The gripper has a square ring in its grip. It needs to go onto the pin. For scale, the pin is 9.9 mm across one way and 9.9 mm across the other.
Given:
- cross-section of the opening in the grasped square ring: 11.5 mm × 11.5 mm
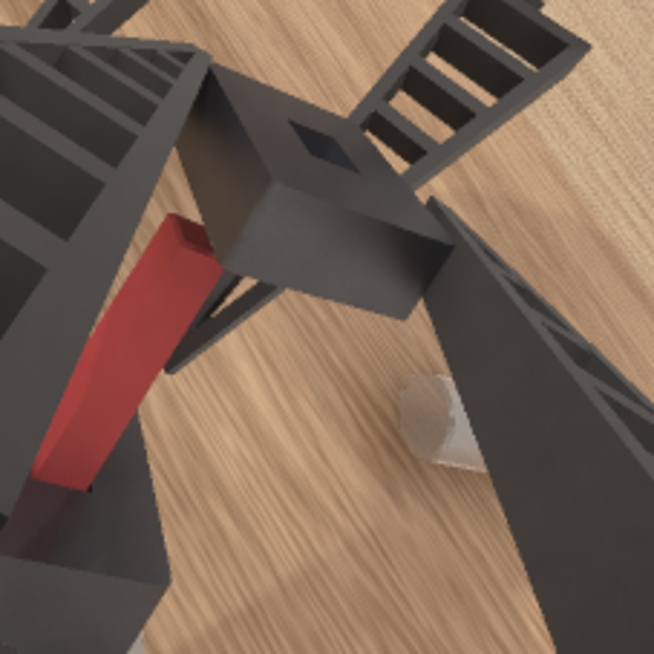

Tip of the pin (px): (199, 234)
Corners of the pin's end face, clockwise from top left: (174, 212), (212, 229), (225, 257), (184, 240)
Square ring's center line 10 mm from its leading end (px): (307, 171)
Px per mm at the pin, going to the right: 5.8
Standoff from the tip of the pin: 9 mm
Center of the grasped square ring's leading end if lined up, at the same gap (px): (227, 189)
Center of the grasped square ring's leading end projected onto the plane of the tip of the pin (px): (250, 262)
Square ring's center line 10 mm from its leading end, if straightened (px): (308, 170)
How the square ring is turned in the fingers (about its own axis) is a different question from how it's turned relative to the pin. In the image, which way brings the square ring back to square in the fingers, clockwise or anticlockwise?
clockwise
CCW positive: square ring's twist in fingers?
+26°
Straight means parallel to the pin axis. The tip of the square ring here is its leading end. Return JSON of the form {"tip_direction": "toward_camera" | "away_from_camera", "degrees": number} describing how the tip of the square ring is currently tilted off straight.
{"tip_direction": "away_from_camera", "degrees": 7}
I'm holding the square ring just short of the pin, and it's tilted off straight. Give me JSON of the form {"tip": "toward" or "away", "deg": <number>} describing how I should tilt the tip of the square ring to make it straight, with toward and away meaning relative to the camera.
{"tip": "toward", "deg": 7}
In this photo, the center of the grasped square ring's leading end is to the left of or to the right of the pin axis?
Right
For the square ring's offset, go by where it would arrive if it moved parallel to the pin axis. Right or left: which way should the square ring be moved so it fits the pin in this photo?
left
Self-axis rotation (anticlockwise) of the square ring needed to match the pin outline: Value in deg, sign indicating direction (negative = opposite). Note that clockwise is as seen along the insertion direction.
-3
